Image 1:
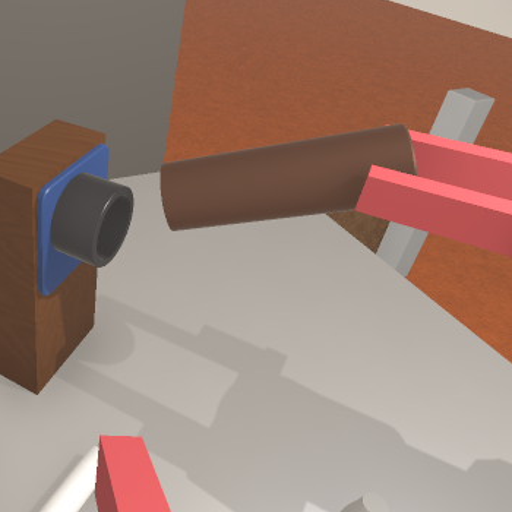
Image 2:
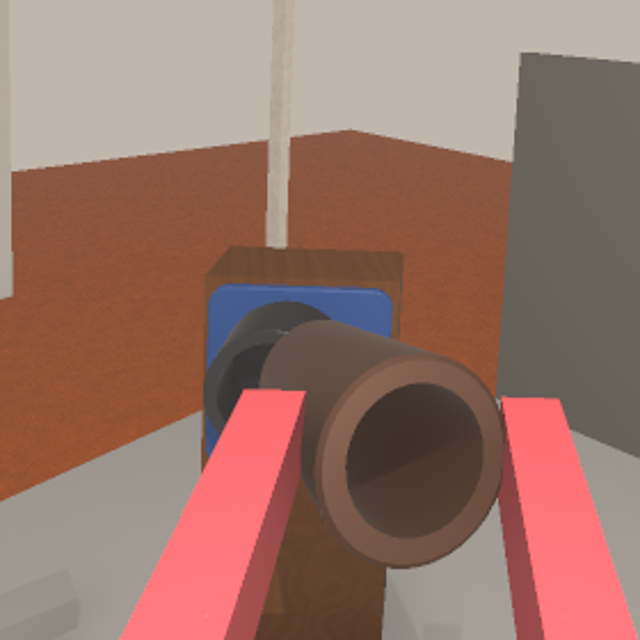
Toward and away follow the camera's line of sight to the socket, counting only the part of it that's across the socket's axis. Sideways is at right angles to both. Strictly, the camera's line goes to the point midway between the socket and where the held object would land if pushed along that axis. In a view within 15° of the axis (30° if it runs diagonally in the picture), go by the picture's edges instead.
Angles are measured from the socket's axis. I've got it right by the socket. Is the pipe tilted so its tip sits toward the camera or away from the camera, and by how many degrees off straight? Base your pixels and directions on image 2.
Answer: Tip away from the camera, 24°

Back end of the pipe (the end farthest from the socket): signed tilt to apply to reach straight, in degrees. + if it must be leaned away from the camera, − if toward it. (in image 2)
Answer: 24°

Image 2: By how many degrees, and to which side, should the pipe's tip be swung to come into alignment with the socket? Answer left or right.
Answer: 10 degrees, right

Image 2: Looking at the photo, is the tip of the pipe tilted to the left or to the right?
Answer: To the left.

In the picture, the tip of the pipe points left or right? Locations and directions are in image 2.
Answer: left

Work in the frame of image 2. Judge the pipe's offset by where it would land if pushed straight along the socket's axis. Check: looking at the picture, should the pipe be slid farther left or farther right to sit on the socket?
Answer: Farther left

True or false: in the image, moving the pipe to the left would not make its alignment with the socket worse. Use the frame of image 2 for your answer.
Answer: True

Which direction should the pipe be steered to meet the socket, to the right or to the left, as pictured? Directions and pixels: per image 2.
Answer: It should be steered to the left.

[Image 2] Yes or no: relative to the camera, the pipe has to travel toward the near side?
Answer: No

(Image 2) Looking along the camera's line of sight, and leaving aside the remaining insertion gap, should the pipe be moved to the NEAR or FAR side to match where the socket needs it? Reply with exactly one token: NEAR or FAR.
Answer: FAR
